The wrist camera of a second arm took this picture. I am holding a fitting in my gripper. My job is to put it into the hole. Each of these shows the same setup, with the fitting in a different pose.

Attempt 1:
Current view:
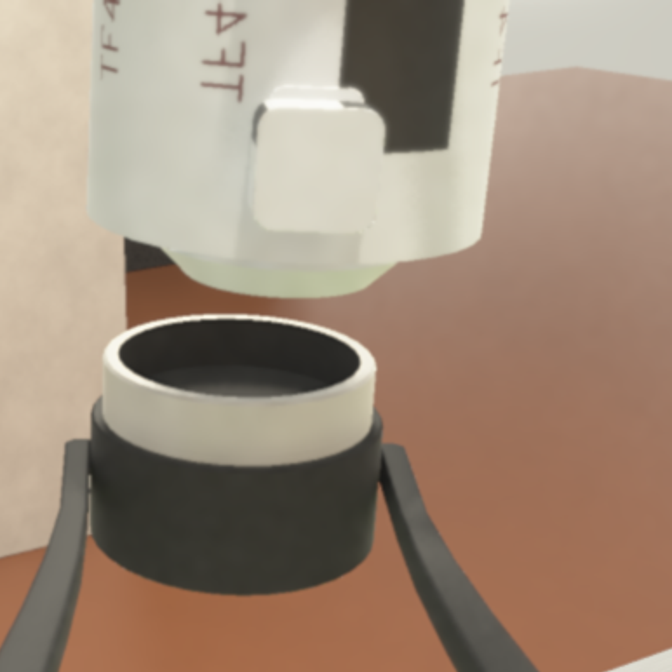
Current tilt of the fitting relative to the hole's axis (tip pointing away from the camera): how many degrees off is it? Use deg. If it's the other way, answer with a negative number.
-2

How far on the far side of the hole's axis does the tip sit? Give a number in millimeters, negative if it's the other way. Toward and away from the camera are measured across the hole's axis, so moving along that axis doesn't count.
-6
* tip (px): (277, 273)
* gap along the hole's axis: 12 mm

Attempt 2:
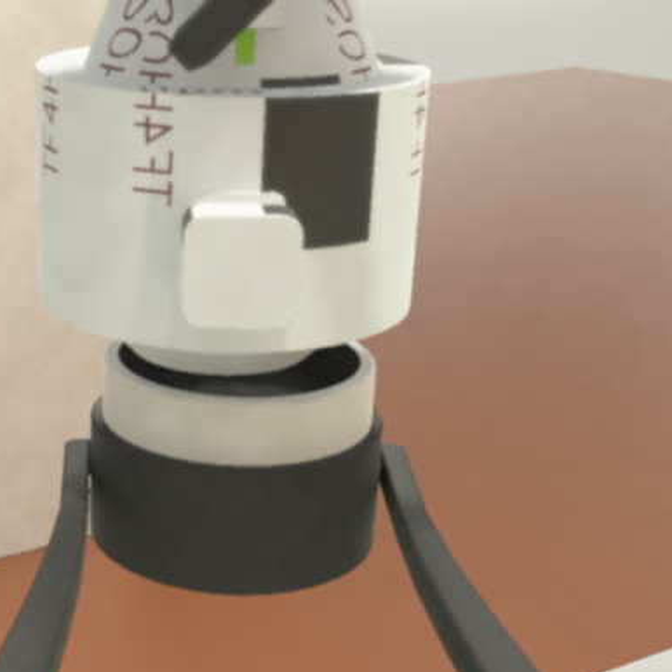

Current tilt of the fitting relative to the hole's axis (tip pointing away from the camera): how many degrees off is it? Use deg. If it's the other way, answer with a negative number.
0

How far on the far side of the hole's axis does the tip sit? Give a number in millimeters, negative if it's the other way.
0
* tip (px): (220, 345)
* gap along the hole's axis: 1 mm

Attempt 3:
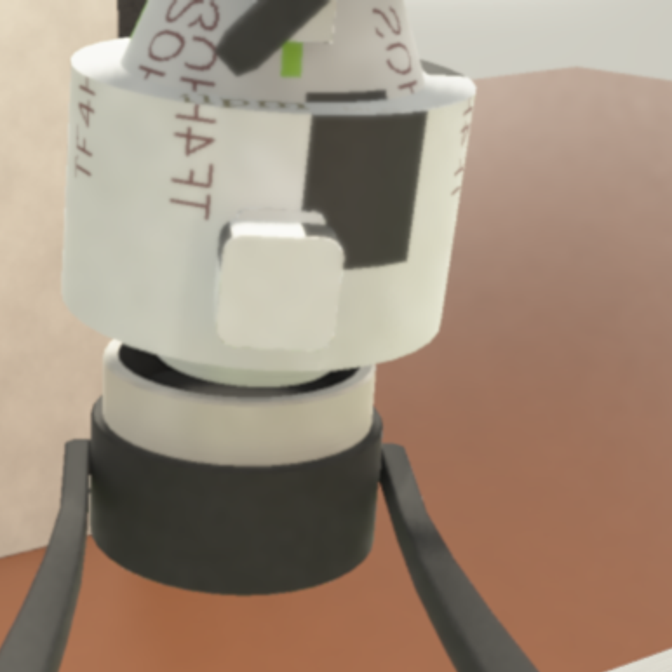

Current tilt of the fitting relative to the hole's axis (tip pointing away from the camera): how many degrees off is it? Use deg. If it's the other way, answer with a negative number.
2

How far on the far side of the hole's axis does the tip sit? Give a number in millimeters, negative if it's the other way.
-3
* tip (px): (244, 352)
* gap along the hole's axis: 2 mm

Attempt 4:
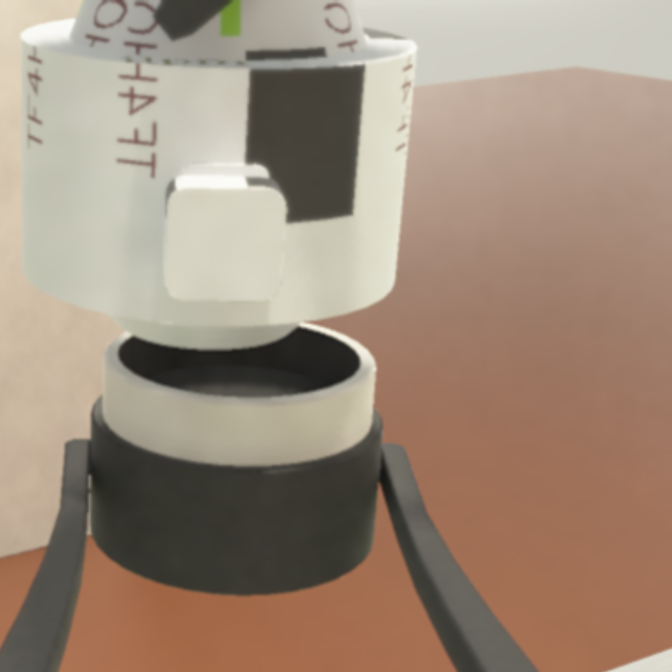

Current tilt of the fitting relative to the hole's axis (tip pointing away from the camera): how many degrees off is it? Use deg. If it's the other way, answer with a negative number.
0

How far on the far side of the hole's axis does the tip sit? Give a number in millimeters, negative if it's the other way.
0
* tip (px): (204, 320)
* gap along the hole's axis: 4 mm
